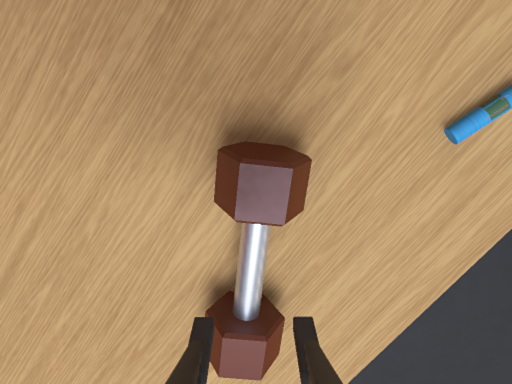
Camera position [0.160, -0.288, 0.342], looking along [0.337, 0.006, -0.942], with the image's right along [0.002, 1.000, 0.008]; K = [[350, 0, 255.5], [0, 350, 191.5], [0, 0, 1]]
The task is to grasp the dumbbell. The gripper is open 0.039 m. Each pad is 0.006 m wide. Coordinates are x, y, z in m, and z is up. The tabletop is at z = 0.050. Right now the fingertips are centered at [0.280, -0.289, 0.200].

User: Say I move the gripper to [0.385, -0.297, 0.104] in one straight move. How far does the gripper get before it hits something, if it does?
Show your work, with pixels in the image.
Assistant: Path of the gripper's tip: [253, 323] to [244, 345]
Height above the table: 0.150 m to 0.054 m
After 0.132 m, a finger hits the dumbbell at [221, 348].
Answer: About 0.132 m
